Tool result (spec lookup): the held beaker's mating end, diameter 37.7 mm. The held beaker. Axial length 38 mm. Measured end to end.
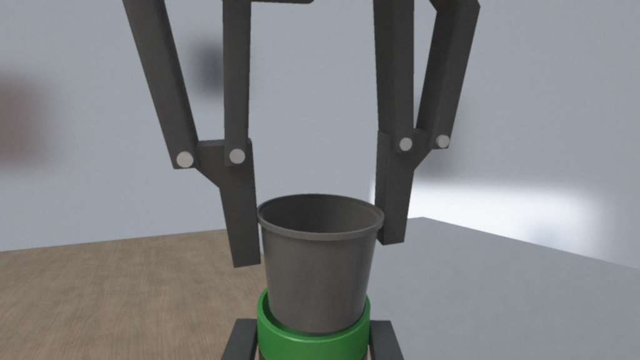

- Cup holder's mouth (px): (313, 300)
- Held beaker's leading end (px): (316, 301)
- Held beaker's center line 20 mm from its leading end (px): (318, 255)
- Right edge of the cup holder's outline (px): (364, 300)
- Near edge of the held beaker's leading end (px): (316, 332)
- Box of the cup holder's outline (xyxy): [262, 273, 365, 337]
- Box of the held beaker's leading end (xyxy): [269, 277, 363, 332]
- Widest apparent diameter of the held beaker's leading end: 95 px
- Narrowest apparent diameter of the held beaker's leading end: 55 px
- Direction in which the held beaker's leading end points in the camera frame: [-0.04, 0.97, 0.22]
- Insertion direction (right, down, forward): [-0.01, 0.96, 0.27]
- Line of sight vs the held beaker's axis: 57.2 deg
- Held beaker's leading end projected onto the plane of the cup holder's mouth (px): (316, 308)
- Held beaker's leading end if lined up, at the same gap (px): (313, 293)
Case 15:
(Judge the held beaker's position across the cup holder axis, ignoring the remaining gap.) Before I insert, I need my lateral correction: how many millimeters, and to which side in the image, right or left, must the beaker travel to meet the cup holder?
1.1 mm, left
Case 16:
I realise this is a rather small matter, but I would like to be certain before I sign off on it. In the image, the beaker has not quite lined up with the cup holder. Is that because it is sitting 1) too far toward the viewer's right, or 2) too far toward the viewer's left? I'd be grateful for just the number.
1
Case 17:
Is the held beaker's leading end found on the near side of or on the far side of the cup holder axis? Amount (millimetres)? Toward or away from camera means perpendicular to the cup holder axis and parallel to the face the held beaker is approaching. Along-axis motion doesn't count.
5.1 mm to the near side
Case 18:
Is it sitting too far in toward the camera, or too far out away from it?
Too far in toward the camera
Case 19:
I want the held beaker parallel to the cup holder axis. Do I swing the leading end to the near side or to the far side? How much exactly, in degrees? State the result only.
2.7 deg to the far side
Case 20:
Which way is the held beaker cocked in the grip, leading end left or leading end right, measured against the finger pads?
Left
